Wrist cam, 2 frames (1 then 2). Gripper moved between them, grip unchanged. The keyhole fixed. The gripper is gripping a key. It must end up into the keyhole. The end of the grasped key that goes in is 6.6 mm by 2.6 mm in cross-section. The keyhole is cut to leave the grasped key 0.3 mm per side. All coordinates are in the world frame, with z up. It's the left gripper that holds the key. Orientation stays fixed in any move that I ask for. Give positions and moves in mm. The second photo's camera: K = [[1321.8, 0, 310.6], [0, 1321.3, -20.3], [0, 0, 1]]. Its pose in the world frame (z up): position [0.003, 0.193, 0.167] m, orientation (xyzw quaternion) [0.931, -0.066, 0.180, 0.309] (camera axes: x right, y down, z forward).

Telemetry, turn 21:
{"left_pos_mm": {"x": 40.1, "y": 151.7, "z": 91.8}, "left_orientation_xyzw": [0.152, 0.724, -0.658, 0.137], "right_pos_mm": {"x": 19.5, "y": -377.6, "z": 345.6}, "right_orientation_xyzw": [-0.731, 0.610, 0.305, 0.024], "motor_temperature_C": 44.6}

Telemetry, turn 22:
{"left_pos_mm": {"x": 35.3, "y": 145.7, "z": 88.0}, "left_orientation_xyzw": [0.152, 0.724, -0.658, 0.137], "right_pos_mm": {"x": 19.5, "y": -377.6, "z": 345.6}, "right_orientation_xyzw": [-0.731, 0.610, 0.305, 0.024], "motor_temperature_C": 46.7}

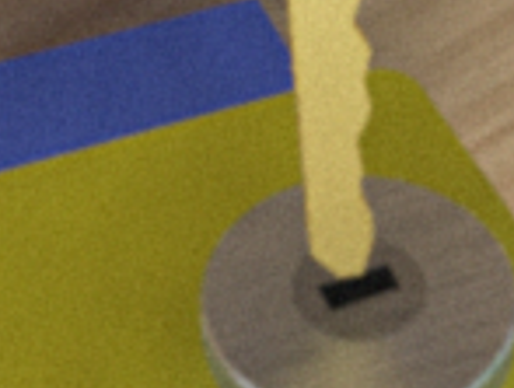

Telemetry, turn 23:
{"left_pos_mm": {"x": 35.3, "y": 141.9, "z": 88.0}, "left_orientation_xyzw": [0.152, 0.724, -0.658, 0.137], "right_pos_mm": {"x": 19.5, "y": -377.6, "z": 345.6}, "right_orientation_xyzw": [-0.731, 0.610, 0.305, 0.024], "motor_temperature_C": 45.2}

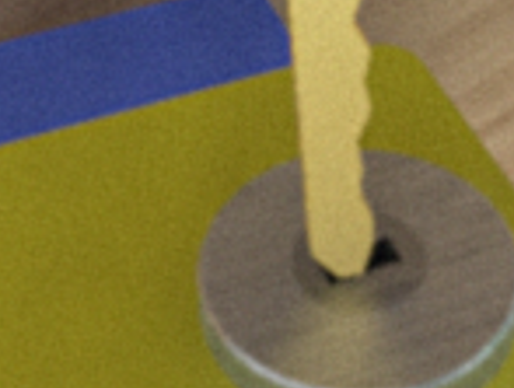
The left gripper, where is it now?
{"x": 35.3, "y": 141.9, "z": 88.0}
